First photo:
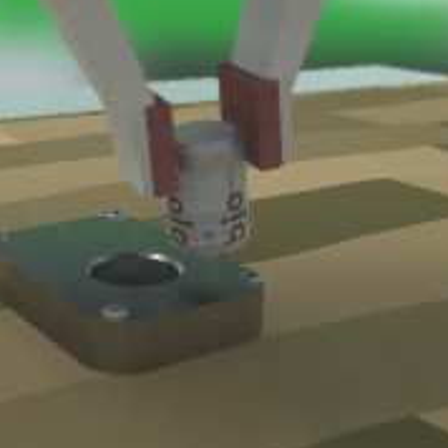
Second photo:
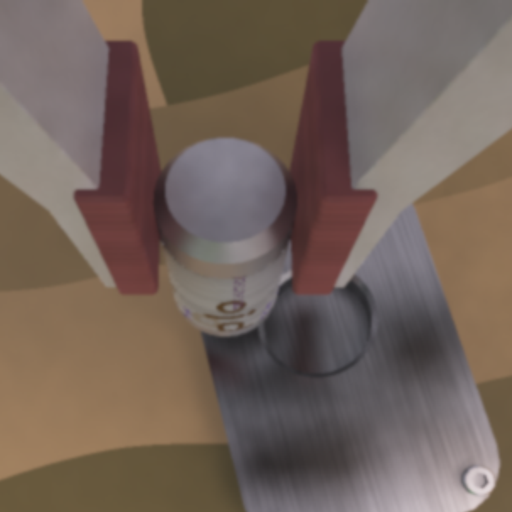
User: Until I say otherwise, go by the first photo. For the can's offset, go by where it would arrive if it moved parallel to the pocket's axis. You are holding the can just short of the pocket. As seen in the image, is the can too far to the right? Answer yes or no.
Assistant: Yes

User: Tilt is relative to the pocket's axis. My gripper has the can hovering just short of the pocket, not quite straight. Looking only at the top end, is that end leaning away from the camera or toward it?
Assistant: Toward the camera.

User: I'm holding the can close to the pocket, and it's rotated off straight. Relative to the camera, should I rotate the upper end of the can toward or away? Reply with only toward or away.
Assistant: away

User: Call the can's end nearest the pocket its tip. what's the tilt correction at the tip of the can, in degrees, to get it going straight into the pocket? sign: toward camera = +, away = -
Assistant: +8.7°

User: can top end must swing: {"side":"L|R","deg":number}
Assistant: {"side":"R","deg":6.2}

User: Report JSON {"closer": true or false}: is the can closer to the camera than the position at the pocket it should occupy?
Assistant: {"closer": false}

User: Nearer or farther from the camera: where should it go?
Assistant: nearer
